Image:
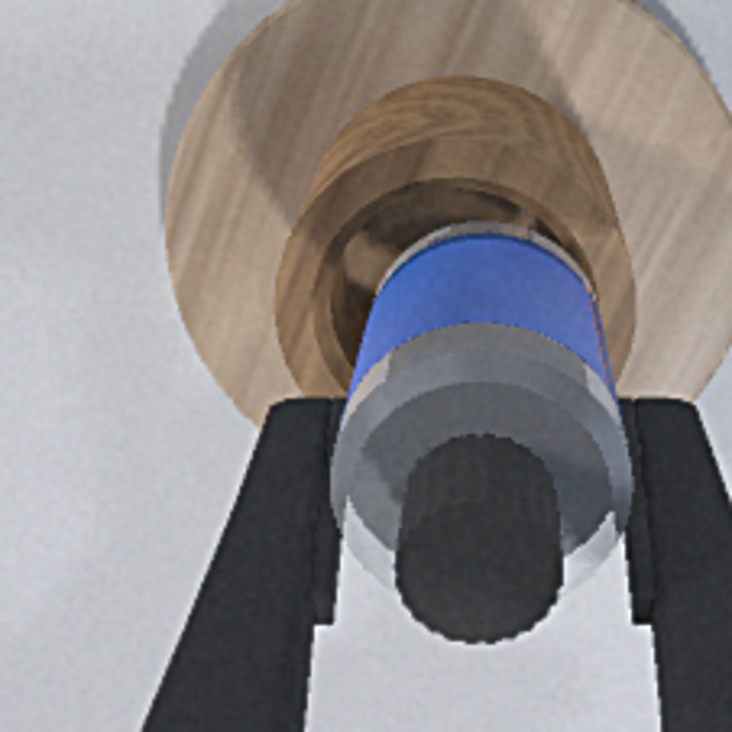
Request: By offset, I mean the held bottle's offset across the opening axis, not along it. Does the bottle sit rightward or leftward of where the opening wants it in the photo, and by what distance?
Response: Rightward, 3.6 mm

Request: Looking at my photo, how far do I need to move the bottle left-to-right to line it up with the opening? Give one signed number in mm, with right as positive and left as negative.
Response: -3.6 mm

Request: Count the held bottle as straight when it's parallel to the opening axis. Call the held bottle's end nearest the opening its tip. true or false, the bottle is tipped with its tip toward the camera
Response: false
